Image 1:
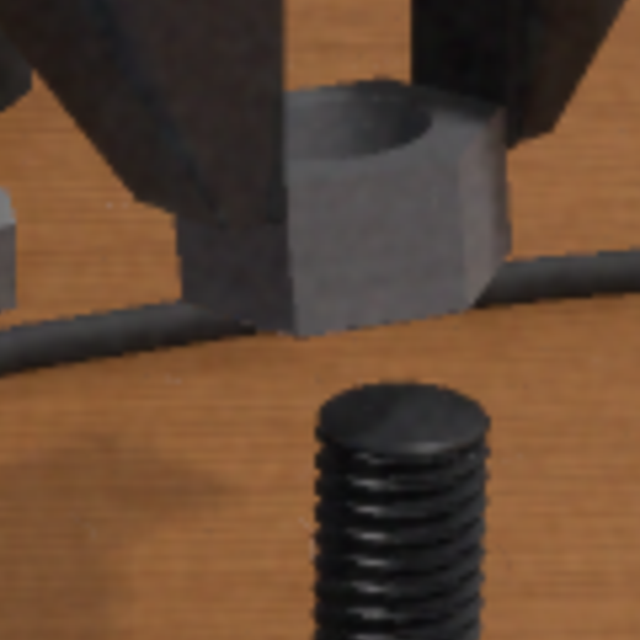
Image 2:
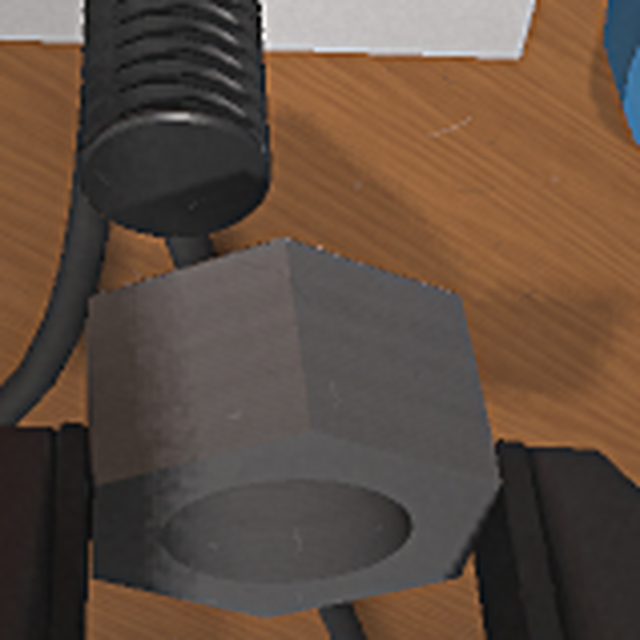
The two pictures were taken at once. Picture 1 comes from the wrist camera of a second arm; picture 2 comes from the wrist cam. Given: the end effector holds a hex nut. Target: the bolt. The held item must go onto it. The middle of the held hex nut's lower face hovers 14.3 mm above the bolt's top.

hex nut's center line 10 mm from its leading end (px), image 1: x=339, y=169
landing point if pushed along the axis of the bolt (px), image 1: x=346, y=428
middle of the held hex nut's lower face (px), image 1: x=349, y=278
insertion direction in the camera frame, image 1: [-0.03, 0.91, 0.41]
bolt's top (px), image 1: x=403, y=412
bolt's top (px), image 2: x=174, y=181
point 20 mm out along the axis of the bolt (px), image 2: x=176, y=407
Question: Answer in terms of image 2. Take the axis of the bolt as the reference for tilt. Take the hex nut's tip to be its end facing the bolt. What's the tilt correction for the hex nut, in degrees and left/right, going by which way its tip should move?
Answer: 3° right
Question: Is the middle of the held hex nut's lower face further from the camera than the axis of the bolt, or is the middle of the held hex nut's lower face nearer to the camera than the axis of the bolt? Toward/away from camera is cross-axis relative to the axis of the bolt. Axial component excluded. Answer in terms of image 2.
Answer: further
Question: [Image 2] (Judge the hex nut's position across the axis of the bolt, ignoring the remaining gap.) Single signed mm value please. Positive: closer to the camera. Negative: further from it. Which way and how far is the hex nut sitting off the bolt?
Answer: -1.3
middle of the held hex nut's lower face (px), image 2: x=263, y=346
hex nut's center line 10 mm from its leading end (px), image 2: x=279, y=481
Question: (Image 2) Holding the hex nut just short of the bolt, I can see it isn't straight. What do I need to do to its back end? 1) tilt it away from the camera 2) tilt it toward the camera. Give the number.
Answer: 2
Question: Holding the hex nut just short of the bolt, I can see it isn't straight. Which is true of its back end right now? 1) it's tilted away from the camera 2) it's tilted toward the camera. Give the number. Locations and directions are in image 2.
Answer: 1
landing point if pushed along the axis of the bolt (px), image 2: x=254, y=190
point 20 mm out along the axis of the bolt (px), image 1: x=409, y=202
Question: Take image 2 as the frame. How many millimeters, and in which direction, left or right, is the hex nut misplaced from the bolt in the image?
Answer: 6.3 mm, right
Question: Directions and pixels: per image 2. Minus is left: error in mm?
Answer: 6.3 mm
